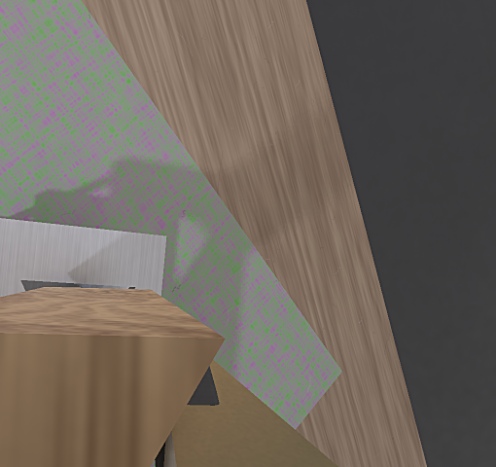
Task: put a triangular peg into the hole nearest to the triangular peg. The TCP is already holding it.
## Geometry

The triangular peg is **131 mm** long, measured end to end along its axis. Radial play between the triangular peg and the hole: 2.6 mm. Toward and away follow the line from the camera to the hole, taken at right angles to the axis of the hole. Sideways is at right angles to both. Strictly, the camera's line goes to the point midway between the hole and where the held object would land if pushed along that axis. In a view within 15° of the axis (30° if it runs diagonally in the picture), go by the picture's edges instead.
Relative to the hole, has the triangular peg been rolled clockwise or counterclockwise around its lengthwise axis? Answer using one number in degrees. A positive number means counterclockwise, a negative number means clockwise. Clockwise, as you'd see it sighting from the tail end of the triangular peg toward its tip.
3

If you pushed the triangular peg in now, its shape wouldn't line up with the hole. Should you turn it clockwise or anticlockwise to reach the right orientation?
Turn it clockwise.

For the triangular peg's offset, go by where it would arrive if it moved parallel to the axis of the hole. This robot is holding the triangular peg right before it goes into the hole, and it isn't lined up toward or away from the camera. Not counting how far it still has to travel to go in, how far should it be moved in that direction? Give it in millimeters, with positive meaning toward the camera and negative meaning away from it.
+1.4 mm

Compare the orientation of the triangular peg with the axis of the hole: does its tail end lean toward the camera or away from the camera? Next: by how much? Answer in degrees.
toward, 20°

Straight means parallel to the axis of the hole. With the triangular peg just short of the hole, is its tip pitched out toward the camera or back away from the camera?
Back away from the camera

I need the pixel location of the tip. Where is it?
[97, 319]

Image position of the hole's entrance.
[77, 318]

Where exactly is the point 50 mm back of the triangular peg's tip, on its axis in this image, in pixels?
[88, 337]

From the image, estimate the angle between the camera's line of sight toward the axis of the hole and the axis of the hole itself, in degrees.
19°

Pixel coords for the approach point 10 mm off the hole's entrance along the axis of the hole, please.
[84, 322]

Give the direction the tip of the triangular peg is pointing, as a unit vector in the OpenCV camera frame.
[-0.01, 0.08, 1.00]

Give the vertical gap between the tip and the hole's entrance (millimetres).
16.4 mm

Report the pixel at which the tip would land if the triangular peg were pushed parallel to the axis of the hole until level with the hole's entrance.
[84, 312]

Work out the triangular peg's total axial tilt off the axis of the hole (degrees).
22°
